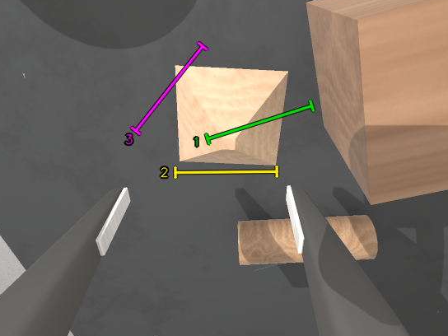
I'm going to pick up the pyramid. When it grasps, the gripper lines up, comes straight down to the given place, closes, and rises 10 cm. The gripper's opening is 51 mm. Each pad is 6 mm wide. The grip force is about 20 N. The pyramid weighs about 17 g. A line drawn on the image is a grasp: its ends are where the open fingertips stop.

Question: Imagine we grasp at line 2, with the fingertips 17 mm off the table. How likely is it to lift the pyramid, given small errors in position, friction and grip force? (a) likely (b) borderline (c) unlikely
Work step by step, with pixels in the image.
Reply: Open fingertips: (175, 172) and (276, 171)
Way in: clear.
Between the pads: nothing. They close 7 mm to the side of it.
Answer: c
